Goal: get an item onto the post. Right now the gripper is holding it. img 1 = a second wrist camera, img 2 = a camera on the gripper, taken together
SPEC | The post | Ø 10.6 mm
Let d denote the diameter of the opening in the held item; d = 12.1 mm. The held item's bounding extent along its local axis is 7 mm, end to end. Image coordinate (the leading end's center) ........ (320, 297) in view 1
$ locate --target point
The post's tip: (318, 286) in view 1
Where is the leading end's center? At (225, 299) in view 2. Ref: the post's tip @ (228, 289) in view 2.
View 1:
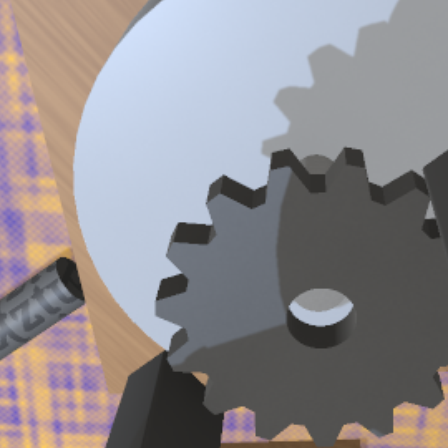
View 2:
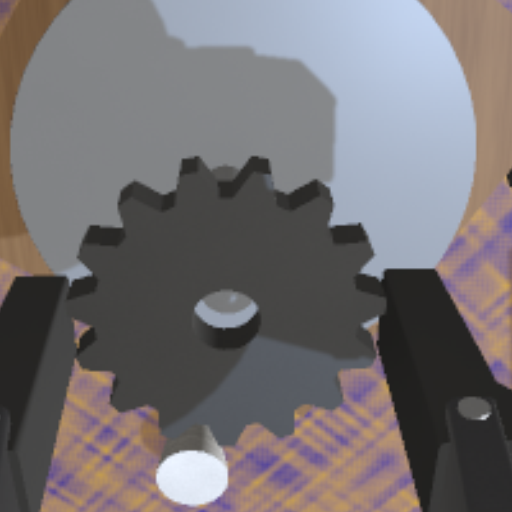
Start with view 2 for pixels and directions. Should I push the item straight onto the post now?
Yes. It's lined up and straight, so slide it straight on.
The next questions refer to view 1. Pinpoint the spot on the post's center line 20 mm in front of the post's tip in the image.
(319, 347)
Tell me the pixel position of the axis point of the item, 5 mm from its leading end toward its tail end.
(321, 311)
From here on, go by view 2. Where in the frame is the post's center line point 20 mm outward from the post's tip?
(229, 347)
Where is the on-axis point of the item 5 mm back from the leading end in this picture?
(226, 313)
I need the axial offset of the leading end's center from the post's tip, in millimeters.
4.1 mm
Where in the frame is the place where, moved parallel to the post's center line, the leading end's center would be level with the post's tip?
(225, 289)
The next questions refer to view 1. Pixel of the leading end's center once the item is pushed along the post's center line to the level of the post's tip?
(320, 285)
